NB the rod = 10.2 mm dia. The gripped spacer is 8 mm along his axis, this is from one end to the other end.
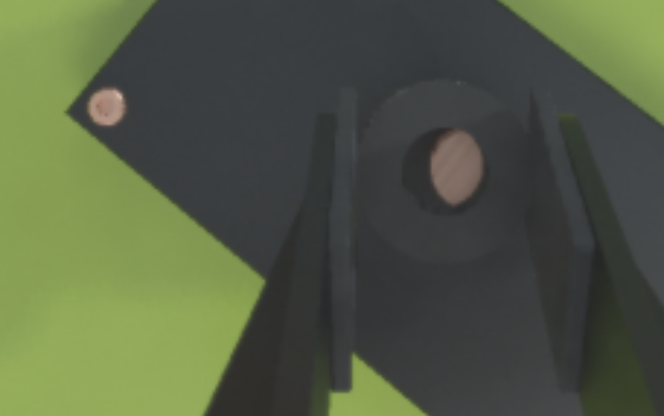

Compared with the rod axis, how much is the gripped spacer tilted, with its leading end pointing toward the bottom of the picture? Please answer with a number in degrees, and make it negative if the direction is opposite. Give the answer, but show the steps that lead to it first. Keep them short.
Leading end at [441, 165]
10 mm back along its center line: [446, 174]
If it were straight, that would be at [442, 169]
The difference has a component of 4.8 px toward the bottom of the picture
At about 8.41 px/mm, that's 4.8 / 8.41 = 0.6 mm
Its rear end leans asin(0.6 / 10) = 3° that way, so its leading end points toward the top of the picture
Final answer: -3
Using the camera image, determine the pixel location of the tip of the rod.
[469, 170]
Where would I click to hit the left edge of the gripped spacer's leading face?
[357, 165]
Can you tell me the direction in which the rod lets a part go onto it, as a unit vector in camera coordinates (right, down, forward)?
[0.05, 0.15, 0.99]
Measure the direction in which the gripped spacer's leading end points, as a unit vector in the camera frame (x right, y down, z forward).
[0.00, 0.09, 1.00]
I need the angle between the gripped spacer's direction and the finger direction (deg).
29 deg
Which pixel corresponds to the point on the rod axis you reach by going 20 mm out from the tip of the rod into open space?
[477, 179]
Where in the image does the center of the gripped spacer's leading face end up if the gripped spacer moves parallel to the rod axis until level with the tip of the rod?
[441, 164]
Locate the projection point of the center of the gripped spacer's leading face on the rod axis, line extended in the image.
[470, 170]
